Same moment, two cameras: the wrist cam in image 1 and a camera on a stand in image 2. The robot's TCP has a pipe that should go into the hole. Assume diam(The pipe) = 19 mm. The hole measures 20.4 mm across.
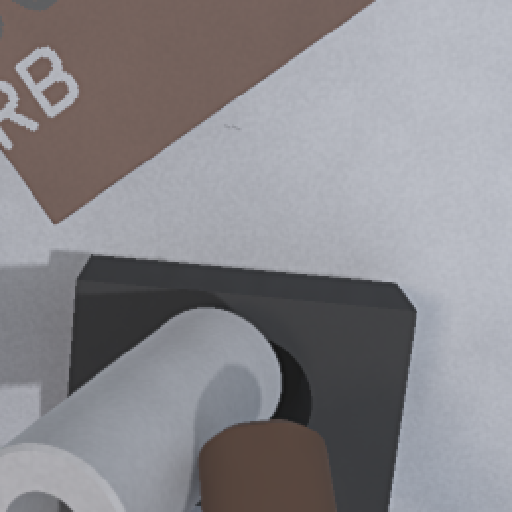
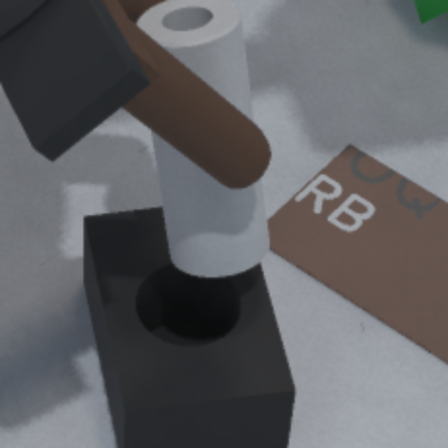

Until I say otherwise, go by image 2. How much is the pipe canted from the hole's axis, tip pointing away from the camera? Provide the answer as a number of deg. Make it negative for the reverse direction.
-17

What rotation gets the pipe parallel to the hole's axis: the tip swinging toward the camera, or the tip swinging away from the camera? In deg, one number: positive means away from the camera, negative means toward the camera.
17

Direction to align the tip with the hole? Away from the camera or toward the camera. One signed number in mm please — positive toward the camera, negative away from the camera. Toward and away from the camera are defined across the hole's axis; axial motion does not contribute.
6.0

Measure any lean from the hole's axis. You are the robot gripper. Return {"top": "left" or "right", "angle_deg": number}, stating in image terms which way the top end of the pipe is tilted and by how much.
{"top": "left", "angle_deg": 10}

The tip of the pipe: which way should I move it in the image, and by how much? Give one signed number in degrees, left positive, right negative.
10°

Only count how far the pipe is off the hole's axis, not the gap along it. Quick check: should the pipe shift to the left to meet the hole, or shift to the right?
It should shift to the left.

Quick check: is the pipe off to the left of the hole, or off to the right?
It's off to the right.
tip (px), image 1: (212, 375)
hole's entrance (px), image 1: (240, 403)
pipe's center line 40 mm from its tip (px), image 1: (85, 495)
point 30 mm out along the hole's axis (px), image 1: (244, 475)
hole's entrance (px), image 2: (188, 304)
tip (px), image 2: (219, 248)
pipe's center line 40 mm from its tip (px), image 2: (193, 65)
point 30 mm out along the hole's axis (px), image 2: (195, 203)
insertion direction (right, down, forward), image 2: [0.05, 0.64, 0.76]
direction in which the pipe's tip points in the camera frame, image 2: [0.19, 0.84, 0.51]
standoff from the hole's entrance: 10.2 mm
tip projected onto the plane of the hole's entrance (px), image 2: (216, 281)
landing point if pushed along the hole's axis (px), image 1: (213, 356)
